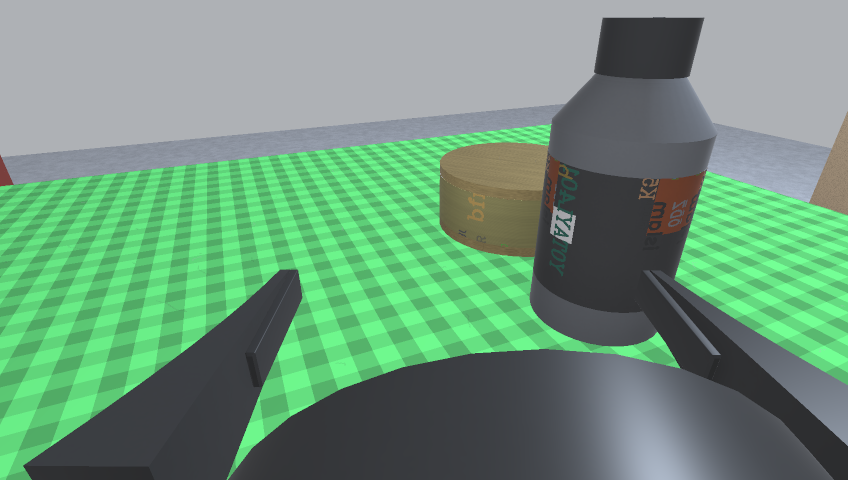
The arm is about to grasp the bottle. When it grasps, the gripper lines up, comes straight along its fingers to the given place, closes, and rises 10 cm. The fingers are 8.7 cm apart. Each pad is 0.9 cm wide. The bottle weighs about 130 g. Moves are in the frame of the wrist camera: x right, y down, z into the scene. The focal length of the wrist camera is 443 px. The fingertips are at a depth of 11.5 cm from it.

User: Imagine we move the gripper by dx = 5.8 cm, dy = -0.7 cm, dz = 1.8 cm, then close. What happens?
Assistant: The fingers miss it, and close on air.

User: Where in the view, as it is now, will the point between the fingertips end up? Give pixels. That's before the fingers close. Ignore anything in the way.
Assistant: (655, 253)

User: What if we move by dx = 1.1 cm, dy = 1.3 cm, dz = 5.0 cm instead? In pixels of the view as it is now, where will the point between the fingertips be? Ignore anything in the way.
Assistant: (485, 304)

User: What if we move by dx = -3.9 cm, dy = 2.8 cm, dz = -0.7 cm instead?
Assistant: (311, 401)

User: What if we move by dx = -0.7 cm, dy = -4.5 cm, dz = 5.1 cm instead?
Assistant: (435, 151)

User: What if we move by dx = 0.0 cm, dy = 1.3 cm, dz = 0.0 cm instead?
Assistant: (468, 332)

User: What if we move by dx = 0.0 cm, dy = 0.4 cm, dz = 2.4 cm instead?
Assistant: (460, 290)

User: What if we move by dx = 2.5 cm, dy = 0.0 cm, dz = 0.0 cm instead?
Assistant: (566, 283)

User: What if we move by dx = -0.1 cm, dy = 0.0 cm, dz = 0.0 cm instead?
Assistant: (462, 283)

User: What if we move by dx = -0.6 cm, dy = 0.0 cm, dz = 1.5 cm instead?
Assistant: (443, 278)
